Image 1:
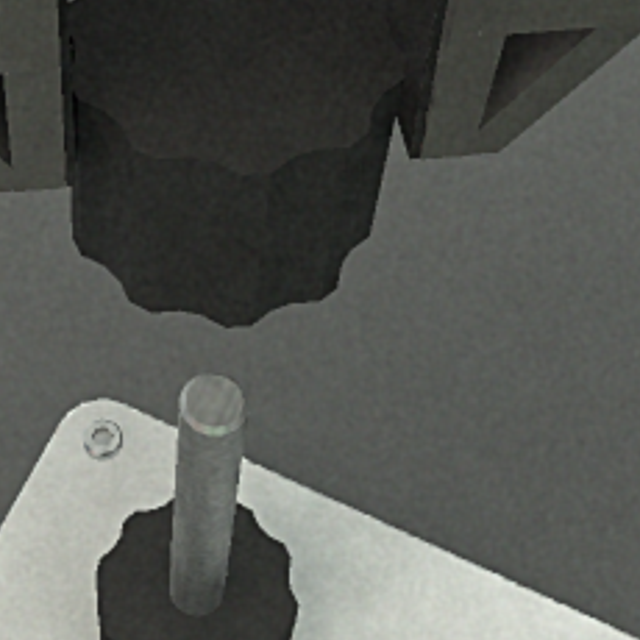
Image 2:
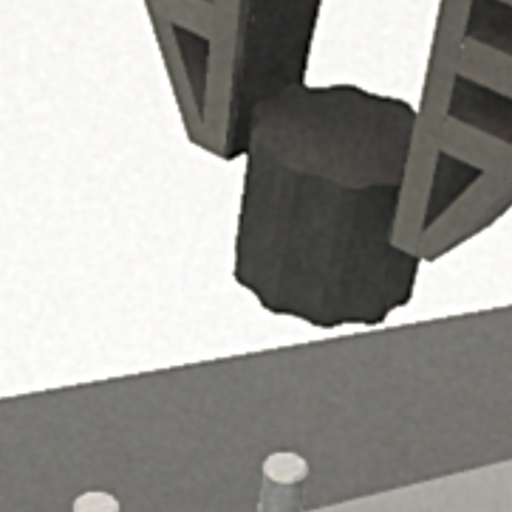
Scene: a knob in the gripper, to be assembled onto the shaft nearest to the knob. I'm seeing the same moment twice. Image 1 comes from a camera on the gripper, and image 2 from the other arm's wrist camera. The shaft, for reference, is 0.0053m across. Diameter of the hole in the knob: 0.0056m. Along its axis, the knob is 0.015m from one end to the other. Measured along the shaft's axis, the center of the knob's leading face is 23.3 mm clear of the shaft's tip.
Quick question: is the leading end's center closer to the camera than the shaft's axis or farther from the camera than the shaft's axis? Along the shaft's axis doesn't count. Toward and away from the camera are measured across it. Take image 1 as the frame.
farther

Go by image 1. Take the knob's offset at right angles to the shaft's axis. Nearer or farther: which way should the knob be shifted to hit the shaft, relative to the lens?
Nearer
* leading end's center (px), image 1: (218,198)
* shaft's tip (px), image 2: (286,464)
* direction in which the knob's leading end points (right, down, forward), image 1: [0.01, 0.64, 0.77]
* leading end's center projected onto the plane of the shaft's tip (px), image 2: (298,450)
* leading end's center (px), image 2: (322,273)
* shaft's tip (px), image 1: (214,400)
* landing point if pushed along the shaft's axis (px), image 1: (204,365)

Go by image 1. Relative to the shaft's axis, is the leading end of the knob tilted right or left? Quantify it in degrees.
0°

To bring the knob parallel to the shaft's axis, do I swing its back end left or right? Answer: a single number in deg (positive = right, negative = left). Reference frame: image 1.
0

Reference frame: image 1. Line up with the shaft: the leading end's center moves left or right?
right
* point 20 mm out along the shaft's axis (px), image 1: (227,264)

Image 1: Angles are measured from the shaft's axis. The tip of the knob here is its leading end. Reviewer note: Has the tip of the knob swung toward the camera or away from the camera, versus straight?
The tip has swung 4° toward the camera.

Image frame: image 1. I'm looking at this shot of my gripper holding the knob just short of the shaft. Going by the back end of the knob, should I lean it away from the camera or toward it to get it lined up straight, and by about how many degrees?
Toward the camera, 4°
